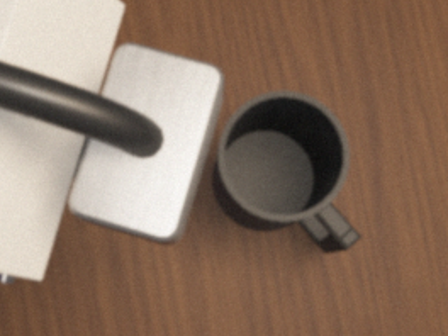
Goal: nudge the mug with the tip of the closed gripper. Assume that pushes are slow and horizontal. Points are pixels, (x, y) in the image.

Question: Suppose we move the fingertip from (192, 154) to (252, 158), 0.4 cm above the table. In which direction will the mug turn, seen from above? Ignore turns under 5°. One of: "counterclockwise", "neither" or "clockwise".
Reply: clockwise
